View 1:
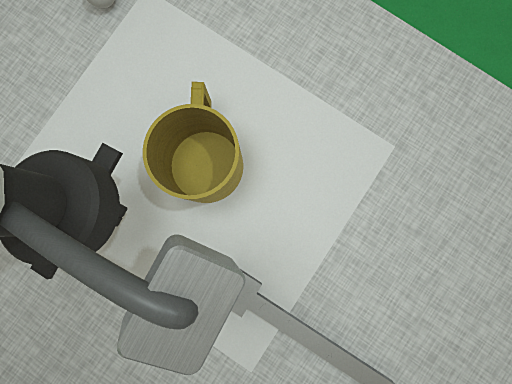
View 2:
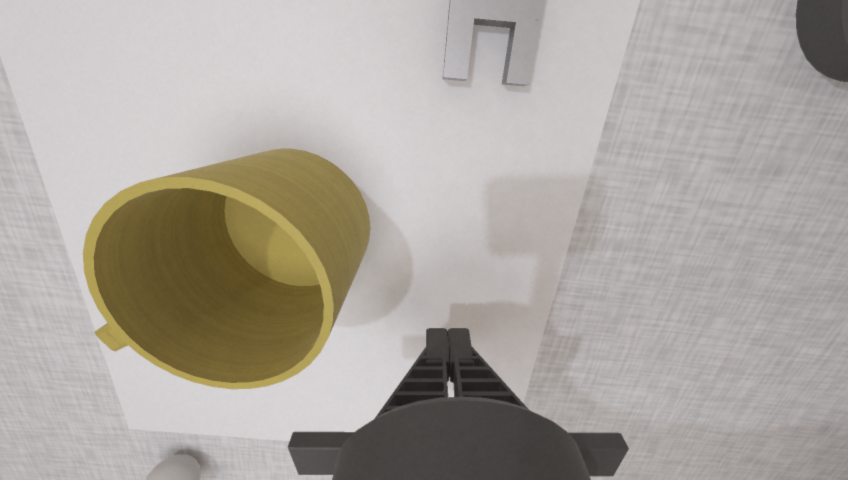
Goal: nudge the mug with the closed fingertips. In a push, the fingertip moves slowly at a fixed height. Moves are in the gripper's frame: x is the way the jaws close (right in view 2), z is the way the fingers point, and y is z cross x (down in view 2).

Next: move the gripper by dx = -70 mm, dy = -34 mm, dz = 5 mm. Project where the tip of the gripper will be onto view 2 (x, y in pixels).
(298, 278)

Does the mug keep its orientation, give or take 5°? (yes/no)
yes

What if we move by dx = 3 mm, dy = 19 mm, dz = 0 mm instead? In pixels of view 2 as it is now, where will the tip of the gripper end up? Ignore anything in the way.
(450, 364)

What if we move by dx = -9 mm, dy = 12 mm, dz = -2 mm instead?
(428, 357)

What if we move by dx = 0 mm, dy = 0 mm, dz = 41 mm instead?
(443, 287)

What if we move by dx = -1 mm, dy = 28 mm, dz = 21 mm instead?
(443, 344)

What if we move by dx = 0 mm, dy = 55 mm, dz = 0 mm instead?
(444, 404)

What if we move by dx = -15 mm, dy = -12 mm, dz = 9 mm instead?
(417, 306)

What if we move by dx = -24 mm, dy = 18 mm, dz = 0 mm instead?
(401, 362)

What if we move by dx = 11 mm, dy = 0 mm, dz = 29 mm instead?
(463, 300)
